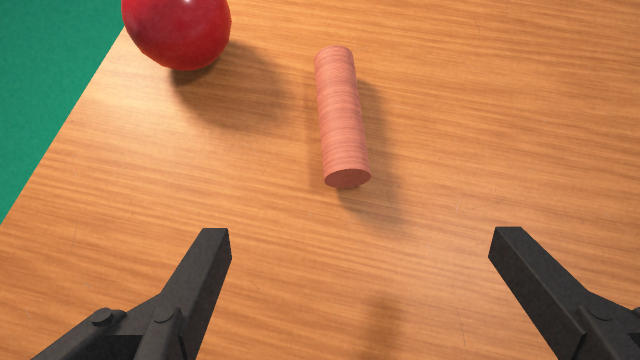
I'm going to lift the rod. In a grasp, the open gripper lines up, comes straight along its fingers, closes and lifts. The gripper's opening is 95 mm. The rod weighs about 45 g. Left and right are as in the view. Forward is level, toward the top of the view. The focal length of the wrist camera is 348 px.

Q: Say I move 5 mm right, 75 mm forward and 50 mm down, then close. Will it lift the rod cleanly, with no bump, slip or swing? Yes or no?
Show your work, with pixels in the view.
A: Open fingertips: [272, 138] and [435, 137]
Their height above the table: 21 mm
Way in: clear.
The fingers overlap it by 18 mm from their tips.
Width at the pads: 25 mm
Once gripped, the pads press on it about 15° from head-on.
Weight: about 45 g
Center of mass: [340, 114]
The pads can hold that.
Answer: Yes

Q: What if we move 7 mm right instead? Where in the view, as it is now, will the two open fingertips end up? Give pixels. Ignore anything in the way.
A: [248, 244] and [510, 242]

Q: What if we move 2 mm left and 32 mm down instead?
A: [243, 261] and [455, 260]
